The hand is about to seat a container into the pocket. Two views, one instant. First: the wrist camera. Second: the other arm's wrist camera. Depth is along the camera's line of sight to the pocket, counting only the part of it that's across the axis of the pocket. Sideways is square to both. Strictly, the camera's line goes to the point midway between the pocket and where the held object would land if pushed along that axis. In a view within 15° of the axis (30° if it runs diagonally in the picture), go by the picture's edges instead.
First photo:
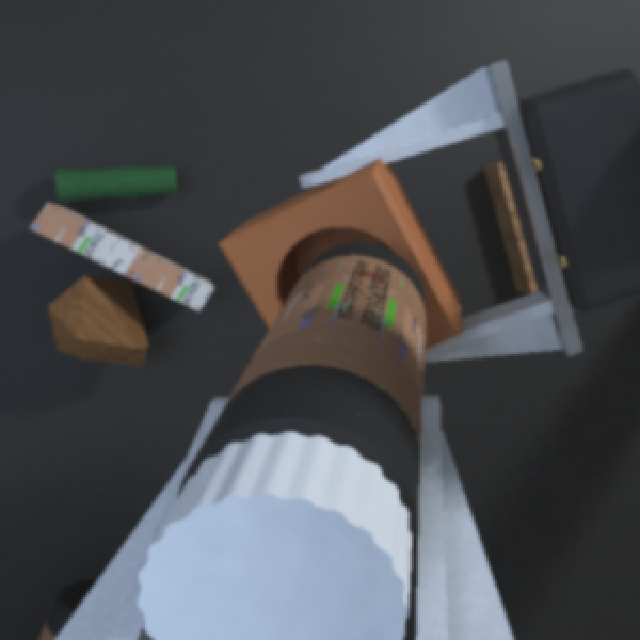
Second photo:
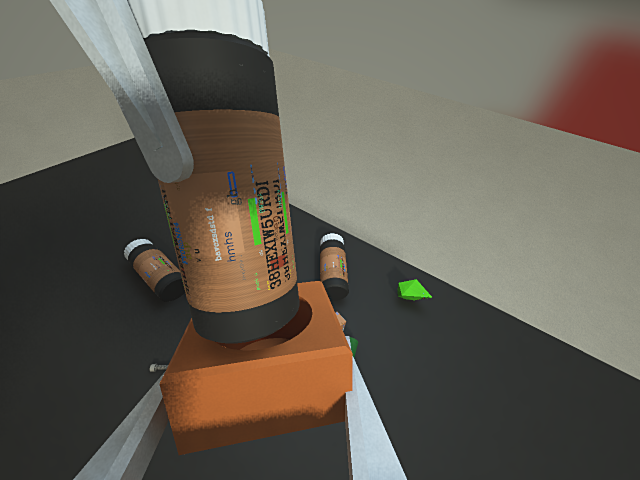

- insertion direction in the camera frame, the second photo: [0.04, 0.95, 0.30]
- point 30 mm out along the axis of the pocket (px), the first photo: x=323, y=335
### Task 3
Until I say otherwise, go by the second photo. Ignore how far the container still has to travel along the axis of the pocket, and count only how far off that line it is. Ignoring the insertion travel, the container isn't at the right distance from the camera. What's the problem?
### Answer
It's too close to the camera.
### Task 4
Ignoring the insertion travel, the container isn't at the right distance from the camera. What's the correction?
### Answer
Move it farther from the camera.
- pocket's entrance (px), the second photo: x=262, y=315
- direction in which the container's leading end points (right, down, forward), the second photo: [0.08, 0.96, 0.29]
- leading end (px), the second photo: x=249, y=313
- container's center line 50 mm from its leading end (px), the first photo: x=332, y=401
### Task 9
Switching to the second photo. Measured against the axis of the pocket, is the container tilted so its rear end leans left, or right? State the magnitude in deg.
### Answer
left, 2 deg
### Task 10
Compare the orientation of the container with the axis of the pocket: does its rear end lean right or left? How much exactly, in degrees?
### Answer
left, 2 deg
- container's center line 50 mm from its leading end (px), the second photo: x=226, y=179
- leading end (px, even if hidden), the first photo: x=361, y=301
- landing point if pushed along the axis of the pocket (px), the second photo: x=251, y=324
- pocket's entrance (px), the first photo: x=342, y=291
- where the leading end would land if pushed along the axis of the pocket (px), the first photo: x=363, y=295
